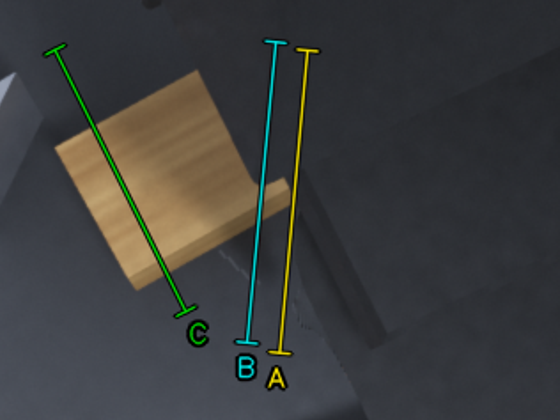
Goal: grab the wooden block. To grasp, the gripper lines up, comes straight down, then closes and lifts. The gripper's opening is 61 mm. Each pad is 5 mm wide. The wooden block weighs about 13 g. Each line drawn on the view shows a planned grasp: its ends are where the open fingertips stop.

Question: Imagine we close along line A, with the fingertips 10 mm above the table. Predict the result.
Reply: It slips out as the fingers close.
